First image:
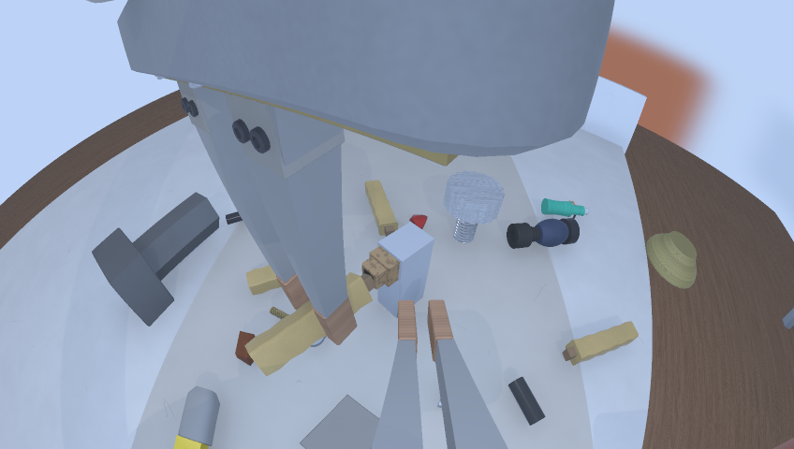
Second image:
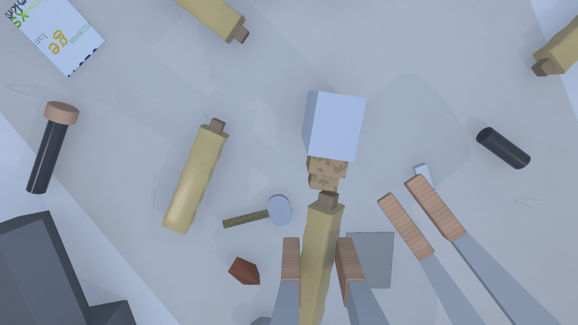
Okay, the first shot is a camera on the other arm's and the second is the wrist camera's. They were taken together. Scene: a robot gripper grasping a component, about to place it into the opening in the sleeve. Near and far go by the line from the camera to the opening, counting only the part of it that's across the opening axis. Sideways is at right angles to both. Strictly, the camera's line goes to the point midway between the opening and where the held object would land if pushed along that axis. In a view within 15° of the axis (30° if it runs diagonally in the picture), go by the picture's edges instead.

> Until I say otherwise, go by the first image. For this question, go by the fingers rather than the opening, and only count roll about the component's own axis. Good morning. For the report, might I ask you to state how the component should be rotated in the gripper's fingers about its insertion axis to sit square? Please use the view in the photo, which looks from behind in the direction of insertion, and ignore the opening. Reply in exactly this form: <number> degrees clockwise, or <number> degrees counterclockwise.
31 degrees clockwise

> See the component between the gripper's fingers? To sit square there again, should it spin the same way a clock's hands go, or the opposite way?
It should spin the same way as a clock's hands, by 31°.

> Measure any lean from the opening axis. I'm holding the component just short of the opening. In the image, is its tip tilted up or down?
Up

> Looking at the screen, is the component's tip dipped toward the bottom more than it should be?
No

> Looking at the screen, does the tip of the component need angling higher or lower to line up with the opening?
Lower

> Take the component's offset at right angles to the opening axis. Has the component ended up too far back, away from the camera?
No

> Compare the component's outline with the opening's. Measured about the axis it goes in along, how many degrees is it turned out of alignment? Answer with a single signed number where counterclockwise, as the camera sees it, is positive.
+32 degrees

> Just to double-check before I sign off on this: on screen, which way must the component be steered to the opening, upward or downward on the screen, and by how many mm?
Upward, 1.9 mm
